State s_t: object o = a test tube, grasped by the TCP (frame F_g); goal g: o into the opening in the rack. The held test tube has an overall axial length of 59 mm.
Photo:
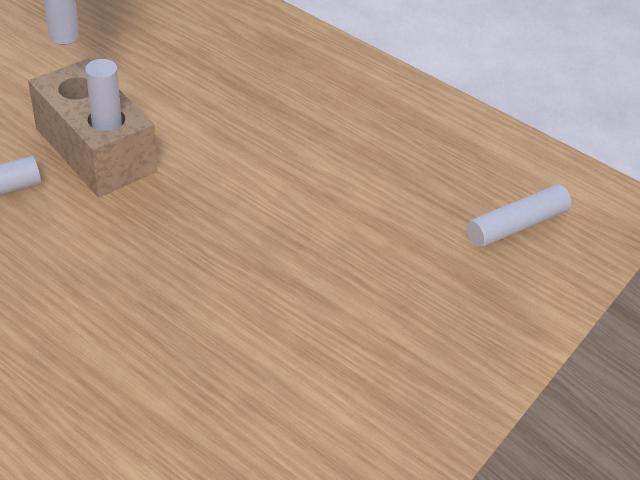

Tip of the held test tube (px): (64, 36)
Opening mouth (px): (76, 88)
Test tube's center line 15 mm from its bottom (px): (61, 12)
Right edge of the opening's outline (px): (94, 86)
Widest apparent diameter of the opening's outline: 37 px
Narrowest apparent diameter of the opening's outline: 22 px
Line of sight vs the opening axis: 52.8°
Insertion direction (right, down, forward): [-0.07, 0.70, 0.72]
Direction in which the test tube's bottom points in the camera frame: [-0.09, 0.66, 0.75]
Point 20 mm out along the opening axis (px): (72, 57)
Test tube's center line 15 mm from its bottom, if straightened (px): (60, 11)
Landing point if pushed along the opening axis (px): (70, 86)
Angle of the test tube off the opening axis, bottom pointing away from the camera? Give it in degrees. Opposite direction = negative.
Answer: 2.8
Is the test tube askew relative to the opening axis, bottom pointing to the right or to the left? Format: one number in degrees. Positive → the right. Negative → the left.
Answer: -0.3
